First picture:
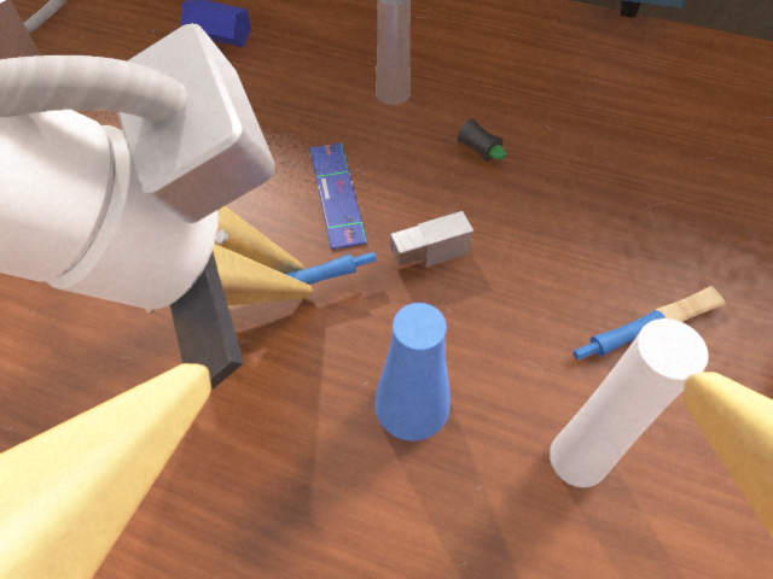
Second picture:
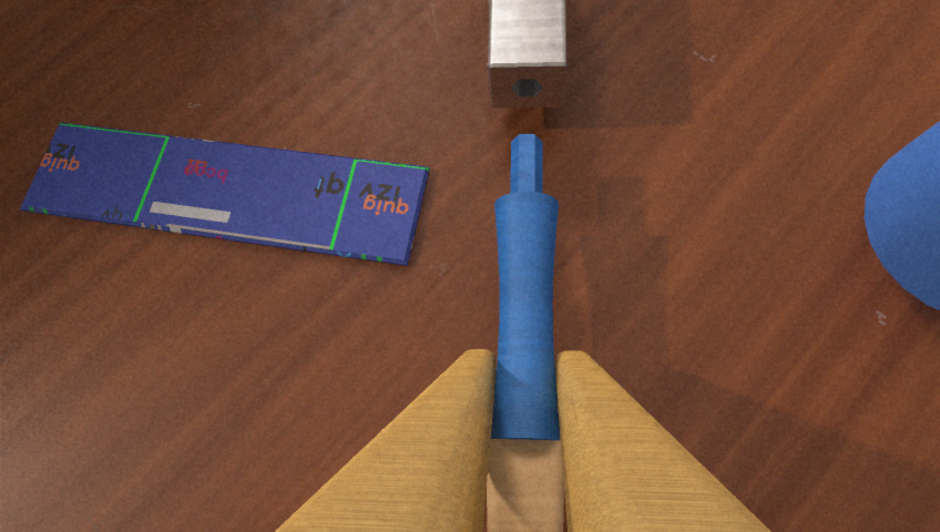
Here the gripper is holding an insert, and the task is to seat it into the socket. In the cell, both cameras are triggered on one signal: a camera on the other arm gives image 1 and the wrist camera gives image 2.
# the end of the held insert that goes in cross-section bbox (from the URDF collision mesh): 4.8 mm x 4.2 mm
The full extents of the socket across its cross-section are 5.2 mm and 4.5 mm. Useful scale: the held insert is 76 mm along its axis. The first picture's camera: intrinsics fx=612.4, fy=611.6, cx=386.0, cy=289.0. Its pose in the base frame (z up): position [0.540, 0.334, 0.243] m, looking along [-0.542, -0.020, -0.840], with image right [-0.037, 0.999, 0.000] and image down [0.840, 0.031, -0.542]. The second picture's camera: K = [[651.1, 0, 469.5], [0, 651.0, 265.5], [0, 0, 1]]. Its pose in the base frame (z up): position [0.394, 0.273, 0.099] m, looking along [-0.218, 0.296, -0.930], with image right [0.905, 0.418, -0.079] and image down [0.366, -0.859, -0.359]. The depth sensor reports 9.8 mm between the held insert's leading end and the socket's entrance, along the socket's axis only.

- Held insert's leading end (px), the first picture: (375, 256)
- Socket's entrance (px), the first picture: (394, 250)
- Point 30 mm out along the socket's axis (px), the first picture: (333, 269)
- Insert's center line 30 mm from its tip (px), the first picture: (313, 275)
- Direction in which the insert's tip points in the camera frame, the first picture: [0.94, -0.30, 0.19]
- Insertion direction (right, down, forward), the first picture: [0.94, -0.30, 0.19]
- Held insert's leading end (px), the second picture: (526, 141)
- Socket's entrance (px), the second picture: (527, 88)
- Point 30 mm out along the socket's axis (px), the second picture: (526, 264)
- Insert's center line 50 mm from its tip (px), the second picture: (525, 484)
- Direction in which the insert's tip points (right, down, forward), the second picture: [0.04, -0.93, 0.36]
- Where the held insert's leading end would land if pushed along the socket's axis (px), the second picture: (527, 88)
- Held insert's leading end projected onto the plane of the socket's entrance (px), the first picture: (394, 250)

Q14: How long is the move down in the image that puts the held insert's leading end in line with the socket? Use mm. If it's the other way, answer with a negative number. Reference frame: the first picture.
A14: 0.0

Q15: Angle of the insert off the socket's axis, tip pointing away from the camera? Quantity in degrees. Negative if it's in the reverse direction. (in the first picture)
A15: 0.0

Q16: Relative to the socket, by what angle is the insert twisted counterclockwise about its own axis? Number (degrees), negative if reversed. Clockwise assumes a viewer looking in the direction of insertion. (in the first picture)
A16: 0.0

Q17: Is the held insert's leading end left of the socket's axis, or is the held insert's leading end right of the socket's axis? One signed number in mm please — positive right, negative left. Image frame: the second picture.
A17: 0.0
